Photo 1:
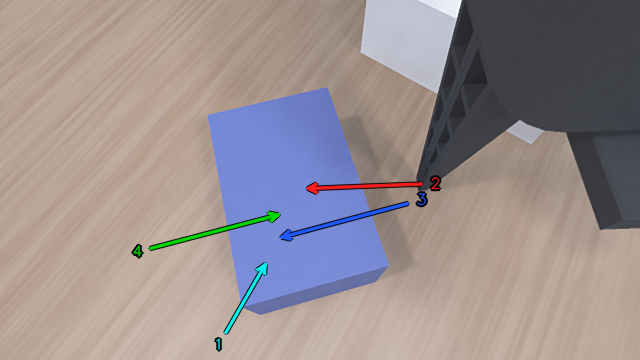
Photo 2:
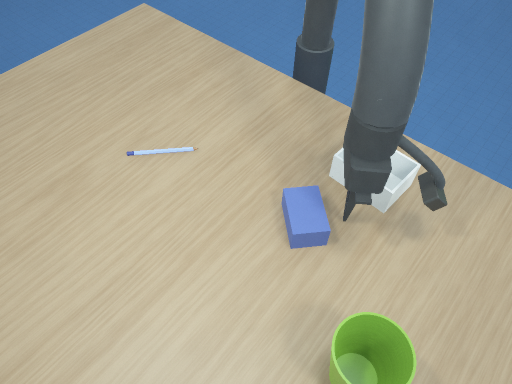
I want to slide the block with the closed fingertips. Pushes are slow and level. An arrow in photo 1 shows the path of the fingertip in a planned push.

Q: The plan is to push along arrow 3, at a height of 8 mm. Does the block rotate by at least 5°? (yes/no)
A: yes
